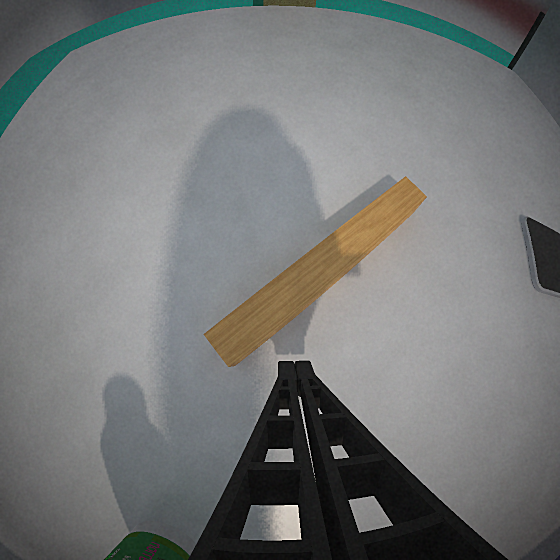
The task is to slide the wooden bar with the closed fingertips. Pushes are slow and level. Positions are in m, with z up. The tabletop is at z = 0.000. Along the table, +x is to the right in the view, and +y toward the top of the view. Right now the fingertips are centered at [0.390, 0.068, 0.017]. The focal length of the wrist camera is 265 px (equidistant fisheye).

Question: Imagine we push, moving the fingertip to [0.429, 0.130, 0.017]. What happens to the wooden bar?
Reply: It slides along with almost no turn.
